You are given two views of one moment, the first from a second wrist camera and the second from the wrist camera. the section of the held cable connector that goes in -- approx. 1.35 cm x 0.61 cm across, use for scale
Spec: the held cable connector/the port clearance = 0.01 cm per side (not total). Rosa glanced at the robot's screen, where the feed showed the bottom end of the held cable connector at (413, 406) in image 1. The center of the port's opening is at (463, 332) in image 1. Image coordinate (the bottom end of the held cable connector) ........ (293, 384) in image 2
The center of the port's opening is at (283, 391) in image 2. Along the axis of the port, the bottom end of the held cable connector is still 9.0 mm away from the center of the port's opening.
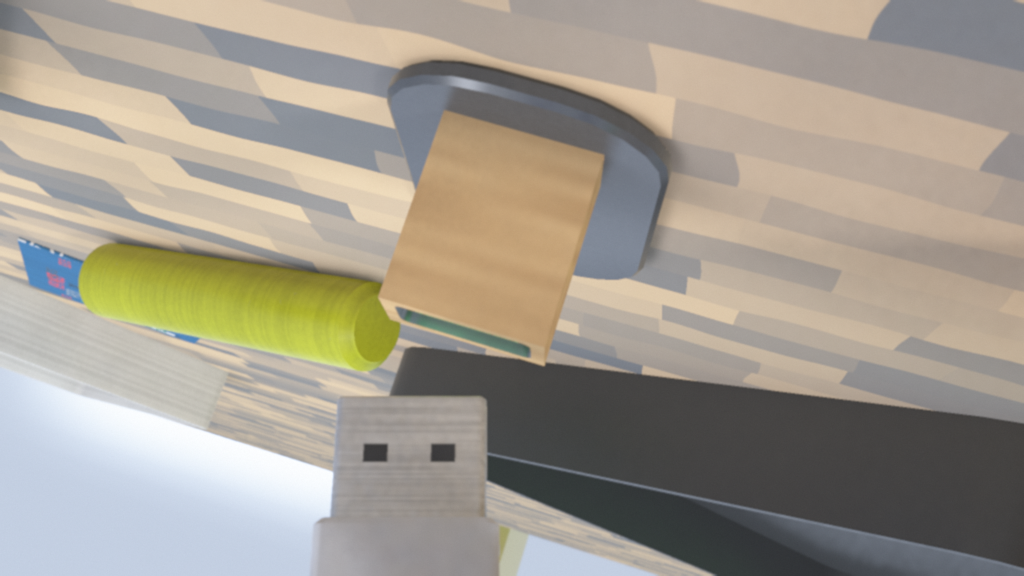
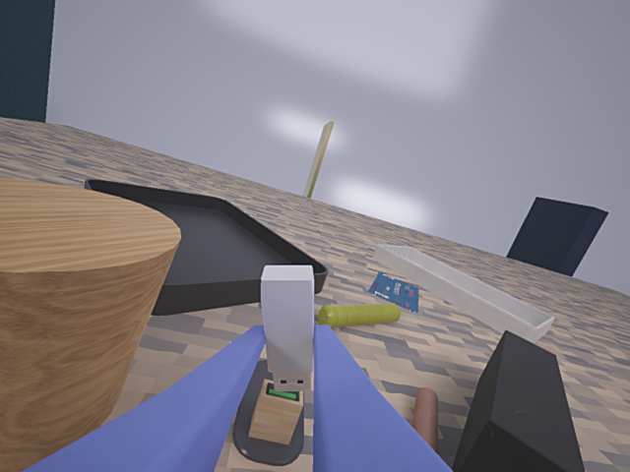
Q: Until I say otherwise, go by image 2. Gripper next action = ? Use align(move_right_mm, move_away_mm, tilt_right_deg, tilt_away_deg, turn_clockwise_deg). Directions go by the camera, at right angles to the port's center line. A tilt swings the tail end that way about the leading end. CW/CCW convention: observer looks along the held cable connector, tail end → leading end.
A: align(-2.6, 4.6, 15, 15, 0)

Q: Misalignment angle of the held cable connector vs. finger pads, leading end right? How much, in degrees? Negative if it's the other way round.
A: 0
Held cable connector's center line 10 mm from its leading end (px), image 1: (409, 513)
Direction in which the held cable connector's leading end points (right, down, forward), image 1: [0.00, -0.90, 0.44]
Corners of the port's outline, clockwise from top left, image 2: (267, 382), (300, 389), (299, 402), (265, 394)
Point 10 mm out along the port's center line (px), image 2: (290, 371)
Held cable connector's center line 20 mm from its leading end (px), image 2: (291, 345)
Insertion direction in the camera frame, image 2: [-0.30, 0.92, 0.24]
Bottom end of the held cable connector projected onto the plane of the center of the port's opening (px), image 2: (286, 403)
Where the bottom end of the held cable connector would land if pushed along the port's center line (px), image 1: (444, 316)
